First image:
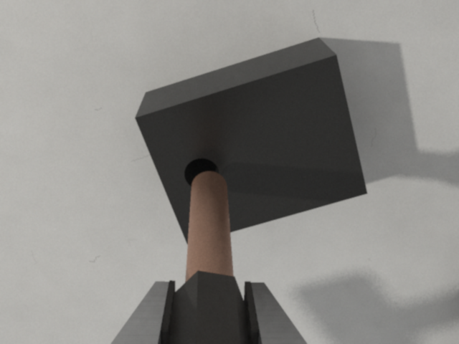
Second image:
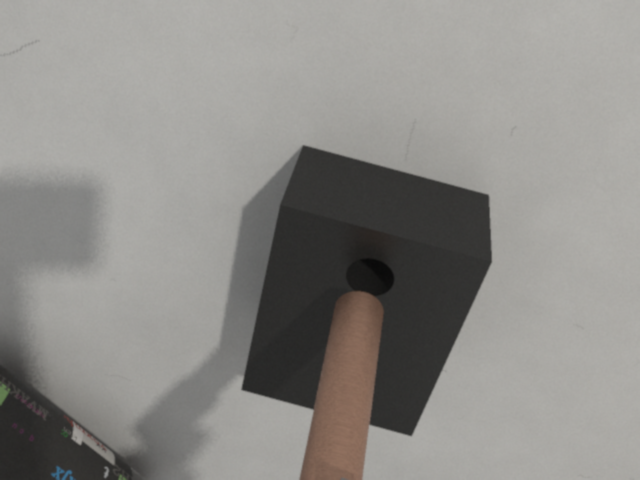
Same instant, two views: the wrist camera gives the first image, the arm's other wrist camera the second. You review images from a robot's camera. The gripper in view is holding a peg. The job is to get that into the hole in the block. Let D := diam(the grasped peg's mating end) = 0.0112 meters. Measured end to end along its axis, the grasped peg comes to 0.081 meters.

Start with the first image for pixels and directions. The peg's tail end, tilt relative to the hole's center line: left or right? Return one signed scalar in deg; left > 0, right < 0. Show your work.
Tip at (209, 187)
50 mm back along its center line: (209, 282)
If it were straight, that would be at (208, 285)
The difference has a component of 1.5 px right
At about 4.36 px/mm, that's 1.5 / 4.36 = 0.3 mm
Its tail end leans asin(0.3 / 50) = 0° that way
=> 0
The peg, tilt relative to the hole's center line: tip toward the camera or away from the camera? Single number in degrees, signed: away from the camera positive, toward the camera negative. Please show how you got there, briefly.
If it were straight, the peg would be seen about 27° from end-on
It's seen about 26° from end-on
Its tail end leans 27 - 26 = 1° toward the camera, so its tip points away from the camera
=> 1
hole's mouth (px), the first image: (201, 174)
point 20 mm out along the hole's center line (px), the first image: (200, 202)
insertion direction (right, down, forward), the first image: [-0.03, -0.42, 0.91]
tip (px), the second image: (359, 309)
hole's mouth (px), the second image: (370, 277)
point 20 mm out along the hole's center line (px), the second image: (360, 334)
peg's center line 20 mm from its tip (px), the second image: (348, 373)
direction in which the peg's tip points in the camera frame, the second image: [0.15, -0.59, 0.79]
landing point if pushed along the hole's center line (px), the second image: (363, 284)
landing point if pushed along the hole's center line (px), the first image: (209, 174)
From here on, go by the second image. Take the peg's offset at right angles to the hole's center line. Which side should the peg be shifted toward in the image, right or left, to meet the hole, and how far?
Right, 1.2 mm
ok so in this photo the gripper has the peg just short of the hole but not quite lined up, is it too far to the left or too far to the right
too far to the left
